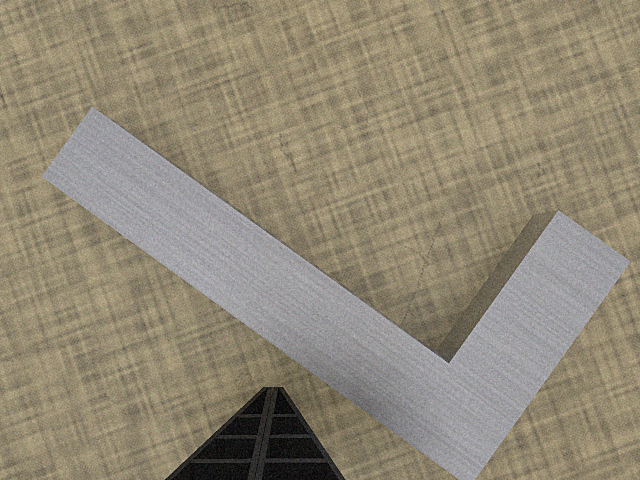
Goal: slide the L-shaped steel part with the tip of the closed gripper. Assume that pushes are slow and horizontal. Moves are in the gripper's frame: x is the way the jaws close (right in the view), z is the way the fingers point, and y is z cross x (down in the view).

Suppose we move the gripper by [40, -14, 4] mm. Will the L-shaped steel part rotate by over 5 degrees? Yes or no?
Yes

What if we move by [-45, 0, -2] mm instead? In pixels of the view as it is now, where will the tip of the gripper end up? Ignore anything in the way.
[128, 412]

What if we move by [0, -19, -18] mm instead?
[265, 382]

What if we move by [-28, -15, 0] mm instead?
[181, 366]

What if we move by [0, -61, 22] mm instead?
[273, 204]
